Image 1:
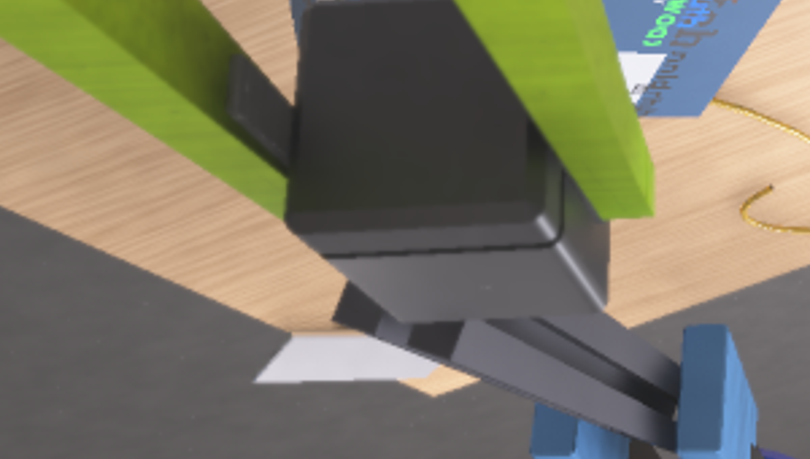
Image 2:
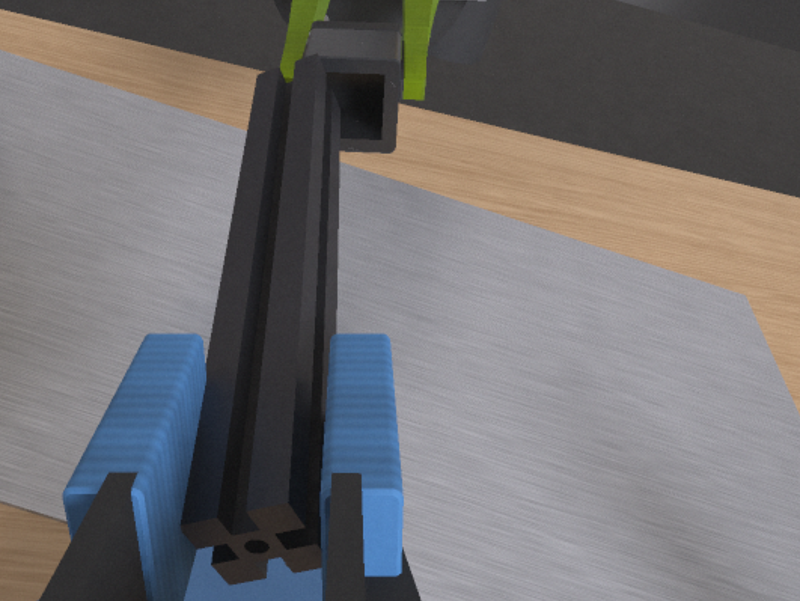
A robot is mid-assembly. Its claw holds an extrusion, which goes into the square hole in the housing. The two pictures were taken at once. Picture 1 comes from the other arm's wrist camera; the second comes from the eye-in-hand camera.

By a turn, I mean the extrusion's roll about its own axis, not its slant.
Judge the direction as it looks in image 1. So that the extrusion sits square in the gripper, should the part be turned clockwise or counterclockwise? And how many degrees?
Counterclockwise, 19.5 degrees

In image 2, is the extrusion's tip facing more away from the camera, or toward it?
Away

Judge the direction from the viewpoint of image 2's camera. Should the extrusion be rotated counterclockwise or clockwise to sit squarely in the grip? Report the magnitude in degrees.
Clockwise, 19.5 degrees
